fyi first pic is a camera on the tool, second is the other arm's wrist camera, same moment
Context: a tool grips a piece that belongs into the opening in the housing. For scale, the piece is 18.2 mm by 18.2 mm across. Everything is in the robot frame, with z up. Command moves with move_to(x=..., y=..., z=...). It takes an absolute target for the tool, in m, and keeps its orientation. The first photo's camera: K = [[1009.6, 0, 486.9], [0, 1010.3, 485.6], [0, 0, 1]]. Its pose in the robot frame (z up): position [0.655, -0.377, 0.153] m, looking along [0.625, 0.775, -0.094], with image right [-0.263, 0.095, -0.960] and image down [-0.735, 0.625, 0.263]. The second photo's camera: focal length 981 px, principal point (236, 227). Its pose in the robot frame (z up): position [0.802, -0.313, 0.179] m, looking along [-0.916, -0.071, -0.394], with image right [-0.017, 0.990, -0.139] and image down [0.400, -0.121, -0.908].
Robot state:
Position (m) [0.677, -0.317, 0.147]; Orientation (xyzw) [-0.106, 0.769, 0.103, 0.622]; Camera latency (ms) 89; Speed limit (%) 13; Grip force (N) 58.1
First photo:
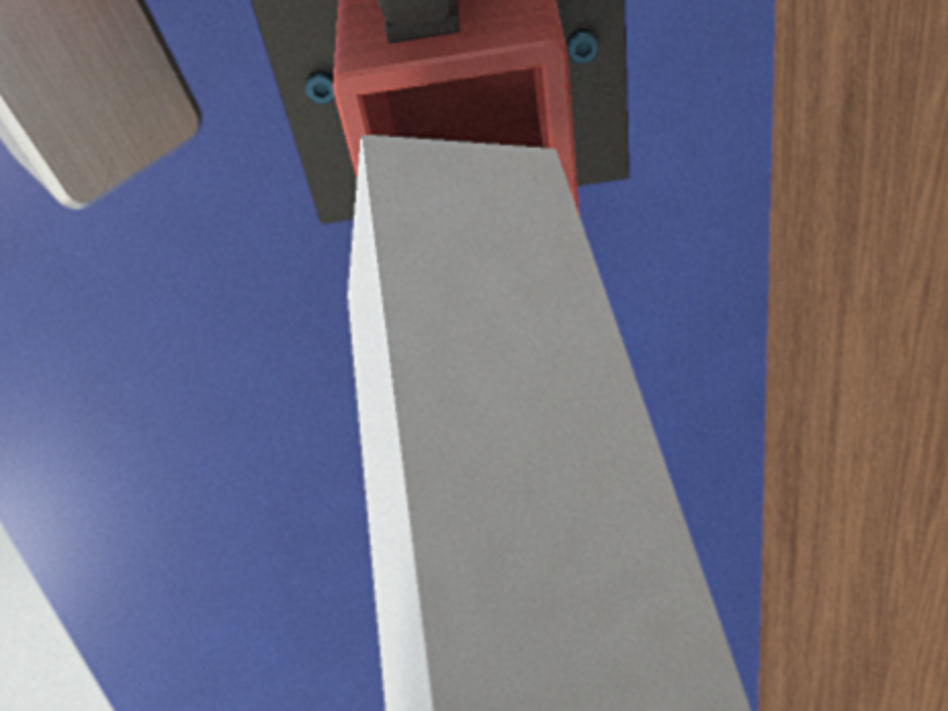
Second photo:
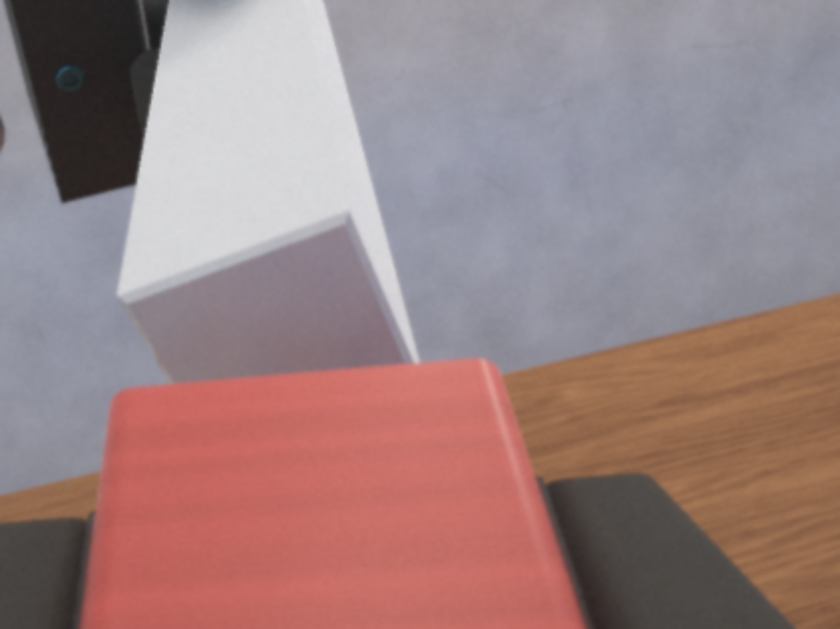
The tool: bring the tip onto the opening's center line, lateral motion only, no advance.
move_to(x=0.677, y=-0.315, z=0.145)
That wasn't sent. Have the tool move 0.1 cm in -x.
move_to(x=0.676, y=-0.317, z=0.147)
